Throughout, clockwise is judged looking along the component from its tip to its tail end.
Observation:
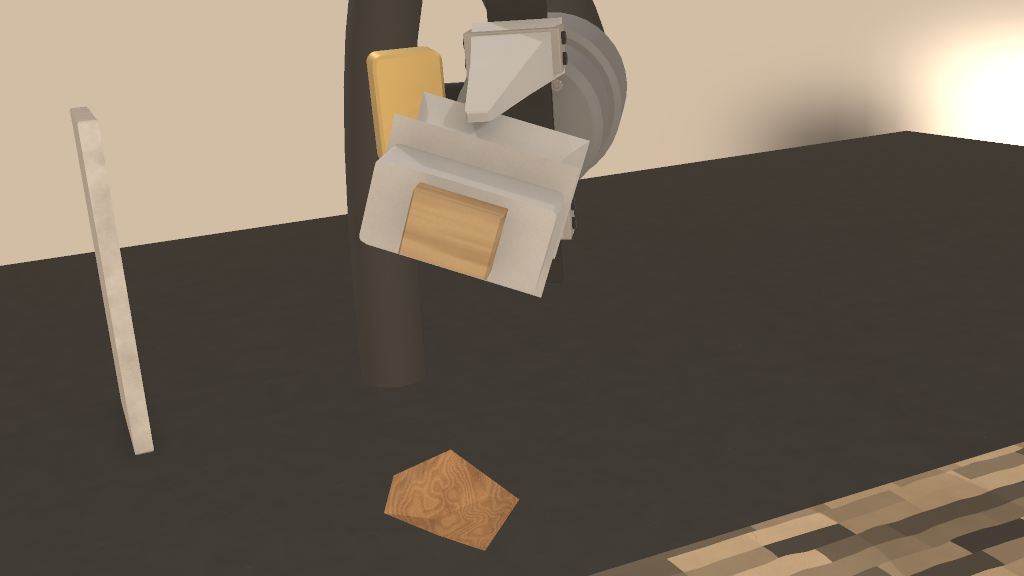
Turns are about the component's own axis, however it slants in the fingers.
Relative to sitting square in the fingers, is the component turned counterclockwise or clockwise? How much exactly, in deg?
clockwise, 19°
